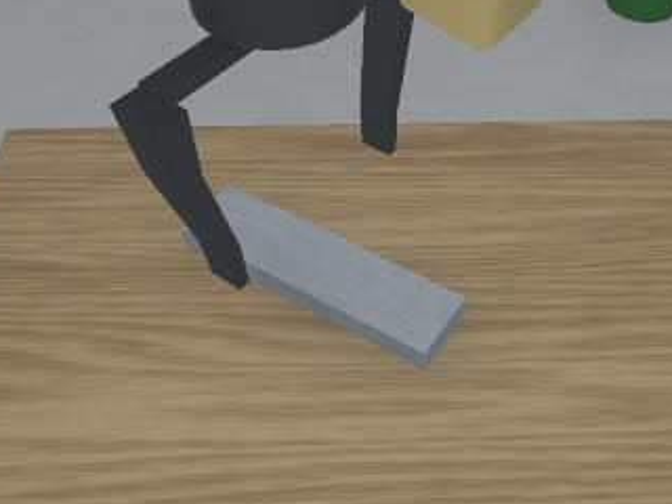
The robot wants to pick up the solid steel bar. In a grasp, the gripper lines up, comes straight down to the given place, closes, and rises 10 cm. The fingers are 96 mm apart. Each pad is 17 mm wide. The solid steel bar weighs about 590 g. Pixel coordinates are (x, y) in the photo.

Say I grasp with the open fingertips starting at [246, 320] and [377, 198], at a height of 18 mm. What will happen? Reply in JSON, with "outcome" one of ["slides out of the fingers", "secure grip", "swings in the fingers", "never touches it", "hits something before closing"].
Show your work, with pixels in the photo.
Way in: clear.
Between the pads: nothing. They close 4 mm short of it.
Answer: {"outcome": "never touches it"}
